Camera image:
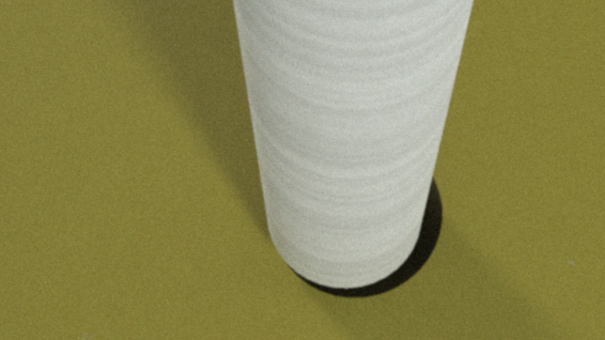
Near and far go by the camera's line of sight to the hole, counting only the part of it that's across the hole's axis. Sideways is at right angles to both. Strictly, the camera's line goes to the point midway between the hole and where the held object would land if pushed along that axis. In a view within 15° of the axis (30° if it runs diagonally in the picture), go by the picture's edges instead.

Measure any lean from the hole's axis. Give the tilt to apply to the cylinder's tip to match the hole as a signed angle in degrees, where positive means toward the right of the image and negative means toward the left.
+7.9°
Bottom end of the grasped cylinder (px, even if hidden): (344, 218)
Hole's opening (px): (357, 215)
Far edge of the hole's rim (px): (326, 142)
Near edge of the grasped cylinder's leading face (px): (368, 273)
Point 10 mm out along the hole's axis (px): (347, 189)
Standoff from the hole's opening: 1.2 mm
